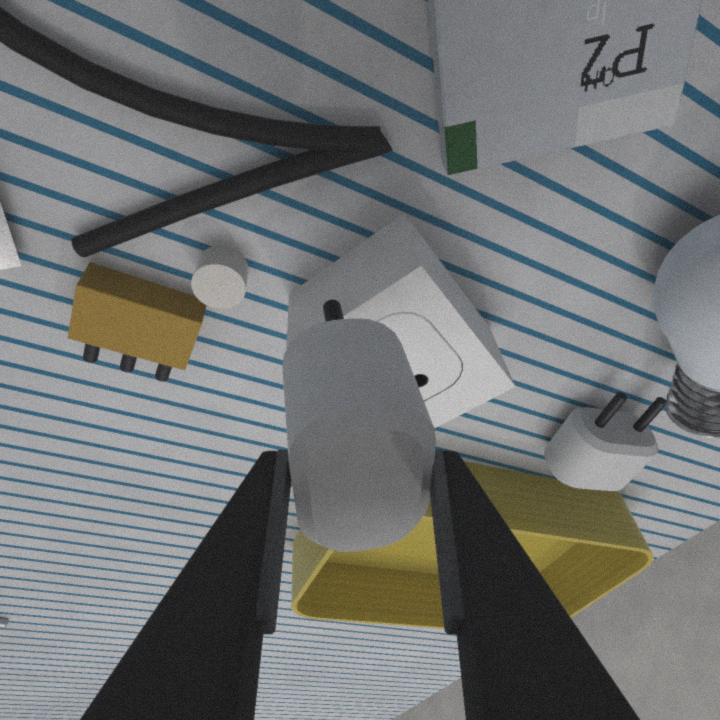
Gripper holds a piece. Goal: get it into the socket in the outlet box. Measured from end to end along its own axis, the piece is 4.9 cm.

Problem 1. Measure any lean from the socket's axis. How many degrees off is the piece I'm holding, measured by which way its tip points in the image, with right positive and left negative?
-5°
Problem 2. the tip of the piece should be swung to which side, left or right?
right
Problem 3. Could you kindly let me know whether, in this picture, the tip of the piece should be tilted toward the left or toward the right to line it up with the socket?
The tip should be tilted toward the right.
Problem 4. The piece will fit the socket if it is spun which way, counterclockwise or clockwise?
counterclockwise
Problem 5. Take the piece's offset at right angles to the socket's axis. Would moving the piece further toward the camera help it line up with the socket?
No
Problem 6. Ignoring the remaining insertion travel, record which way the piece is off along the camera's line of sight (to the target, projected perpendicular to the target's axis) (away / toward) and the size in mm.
Toward, 27.0 mm
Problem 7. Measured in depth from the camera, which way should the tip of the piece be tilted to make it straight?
Toward the camera
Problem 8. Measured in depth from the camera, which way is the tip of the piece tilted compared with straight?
Away from the camera
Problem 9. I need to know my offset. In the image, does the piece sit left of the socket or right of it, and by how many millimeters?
Left of it, 18.0 mm
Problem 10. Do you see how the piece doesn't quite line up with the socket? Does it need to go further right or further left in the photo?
It needs to go further right.
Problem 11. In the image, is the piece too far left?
Yes
